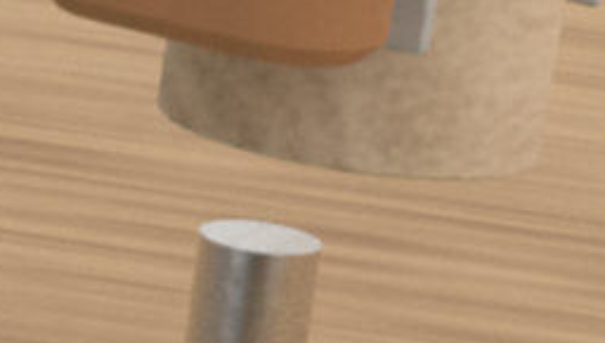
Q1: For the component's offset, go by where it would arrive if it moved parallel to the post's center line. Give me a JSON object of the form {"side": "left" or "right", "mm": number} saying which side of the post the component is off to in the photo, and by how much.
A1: {"side": "right", "mm": 5}
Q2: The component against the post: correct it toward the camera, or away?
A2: away
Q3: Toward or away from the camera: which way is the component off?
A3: Toward the camera
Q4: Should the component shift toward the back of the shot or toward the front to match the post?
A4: Toward the back
